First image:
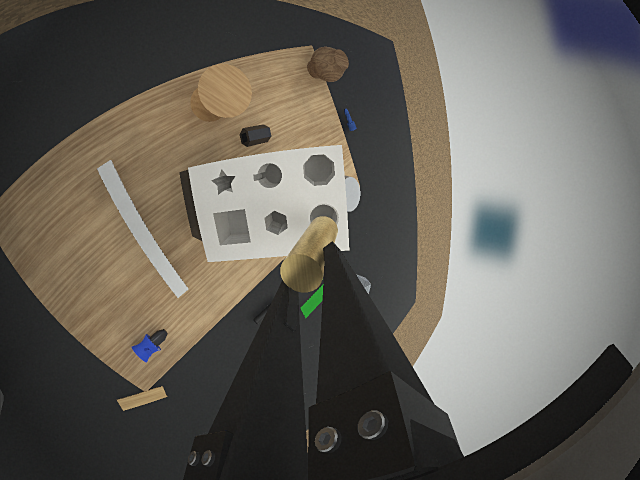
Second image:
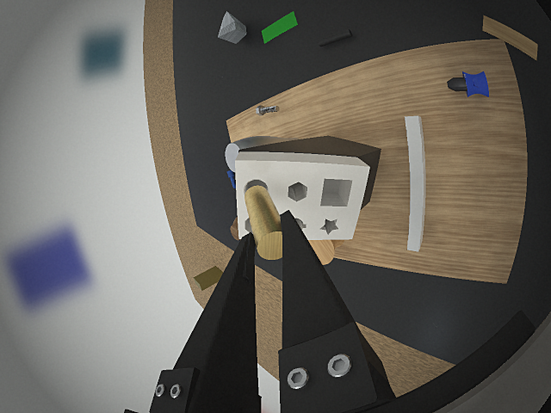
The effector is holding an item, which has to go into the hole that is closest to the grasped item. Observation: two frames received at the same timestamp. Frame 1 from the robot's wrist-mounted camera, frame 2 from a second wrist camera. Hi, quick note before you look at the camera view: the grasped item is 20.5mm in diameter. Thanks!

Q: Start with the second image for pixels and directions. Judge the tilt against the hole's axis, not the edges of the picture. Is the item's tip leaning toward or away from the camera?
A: It's leaning away from the camera.
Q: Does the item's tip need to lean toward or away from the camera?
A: It needs to lean toward the camera.
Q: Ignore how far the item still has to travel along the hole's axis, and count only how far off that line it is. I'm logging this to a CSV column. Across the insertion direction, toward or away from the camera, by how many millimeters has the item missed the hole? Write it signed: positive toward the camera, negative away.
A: 3.6
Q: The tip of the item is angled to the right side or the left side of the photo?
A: It is angled to the left side.
